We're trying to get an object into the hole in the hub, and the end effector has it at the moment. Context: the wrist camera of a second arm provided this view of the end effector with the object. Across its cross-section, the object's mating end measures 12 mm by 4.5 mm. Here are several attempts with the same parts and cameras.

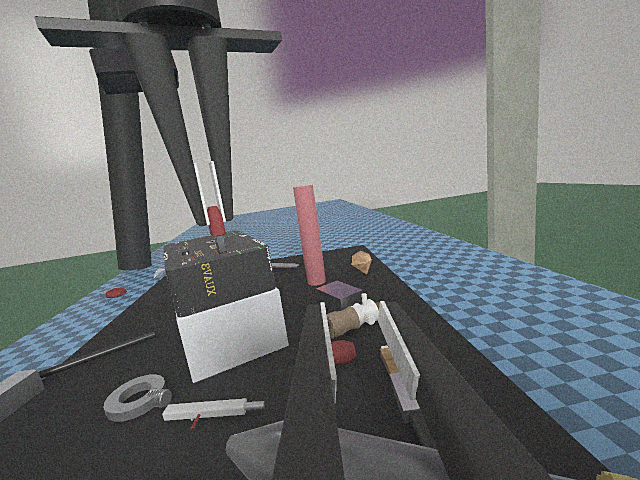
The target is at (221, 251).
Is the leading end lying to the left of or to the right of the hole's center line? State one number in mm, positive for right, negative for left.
0.0

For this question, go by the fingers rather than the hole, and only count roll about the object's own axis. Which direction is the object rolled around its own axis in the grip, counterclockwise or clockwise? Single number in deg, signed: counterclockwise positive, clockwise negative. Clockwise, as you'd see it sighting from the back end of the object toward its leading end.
0

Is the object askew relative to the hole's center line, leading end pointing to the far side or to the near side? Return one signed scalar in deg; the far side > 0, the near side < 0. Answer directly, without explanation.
0

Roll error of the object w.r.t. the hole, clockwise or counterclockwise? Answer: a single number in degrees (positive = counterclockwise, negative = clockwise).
0

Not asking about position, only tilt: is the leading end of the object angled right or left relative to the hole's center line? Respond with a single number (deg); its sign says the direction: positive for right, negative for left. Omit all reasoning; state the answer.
0

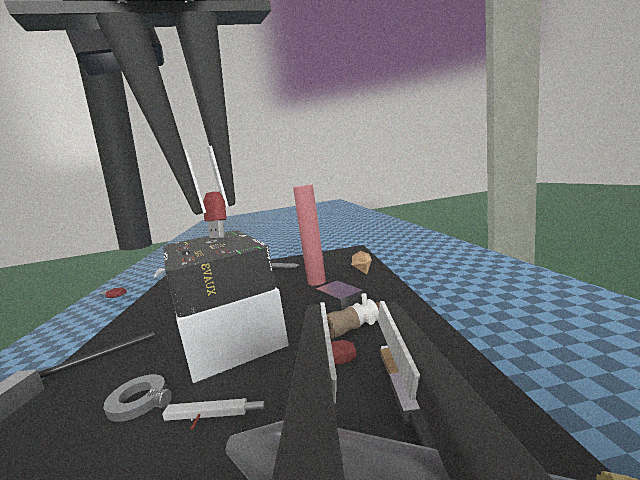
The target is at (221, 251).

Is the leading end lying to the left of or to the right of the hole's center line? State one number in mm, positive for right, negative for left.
-1.2

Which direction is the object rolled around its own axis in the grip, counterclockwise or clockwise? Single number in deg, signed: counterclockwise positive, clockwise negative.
27

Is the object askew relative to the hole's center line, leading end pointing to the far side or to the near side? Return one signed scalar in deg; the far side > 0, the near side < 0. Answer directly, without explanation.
-8

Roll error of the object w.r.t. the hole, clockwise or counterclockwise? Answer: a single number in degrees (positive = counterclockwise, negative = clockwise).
26

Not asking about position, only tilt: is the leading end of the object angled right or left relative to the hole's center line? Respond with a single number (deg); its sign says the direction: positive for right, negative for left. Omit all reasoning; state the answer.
-6

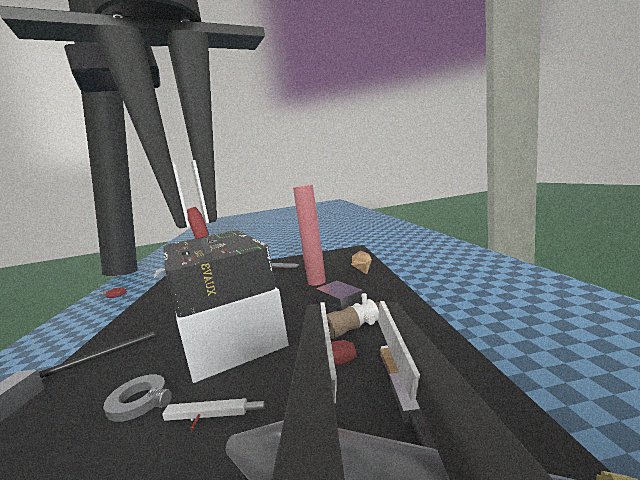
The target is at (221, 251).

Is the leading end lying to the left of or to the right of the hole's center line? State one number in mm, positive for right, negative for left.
-8.4

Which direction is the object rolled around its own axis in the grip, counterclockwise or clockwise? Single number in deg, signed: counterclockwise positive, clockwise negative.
-8

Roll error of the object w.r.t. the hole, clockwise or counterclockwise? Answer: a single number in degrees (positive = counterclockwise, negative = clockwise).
-6

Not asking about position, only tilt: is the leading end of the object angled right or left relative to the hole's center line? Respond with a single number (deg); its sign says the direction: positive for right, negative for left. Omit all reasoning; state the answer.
9

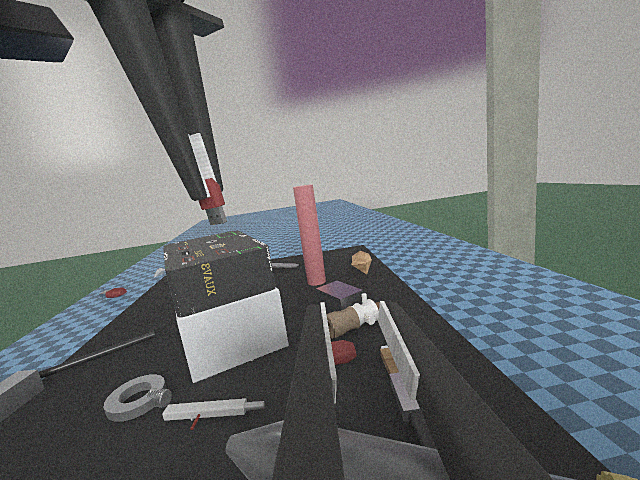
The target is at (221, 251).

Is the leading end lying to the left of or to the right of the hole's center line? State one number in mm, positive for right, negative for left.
1.9

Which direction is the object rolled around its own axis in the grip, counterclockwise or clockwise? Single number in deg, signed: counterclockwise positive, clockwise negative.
0

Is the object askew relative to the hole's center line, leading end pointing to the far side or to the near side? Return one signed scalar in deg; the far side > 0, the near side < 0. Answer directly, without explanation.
1

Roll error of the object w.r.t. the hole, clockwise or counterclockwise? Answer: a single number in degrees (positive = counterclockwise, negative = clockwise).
42

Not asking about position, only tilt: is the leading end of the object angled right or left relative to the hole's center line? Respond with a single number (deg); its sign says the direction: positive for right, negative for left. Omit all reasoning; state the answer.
6
